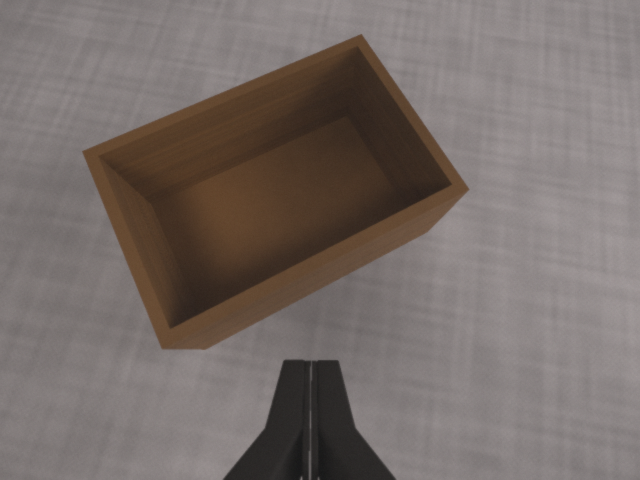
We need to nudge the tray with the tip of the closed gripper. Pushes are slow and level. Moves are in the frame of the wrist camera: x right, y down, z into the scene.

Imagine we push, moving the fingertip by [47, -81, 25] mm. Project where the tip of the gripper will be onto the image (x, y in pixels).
[437, 139]

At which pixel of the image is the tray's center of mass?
[281, 202]

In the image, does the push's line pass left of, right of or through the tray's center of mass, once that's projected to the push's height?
Right of it

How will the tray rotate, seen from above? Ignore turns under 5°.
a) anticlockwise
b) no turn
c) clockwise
a
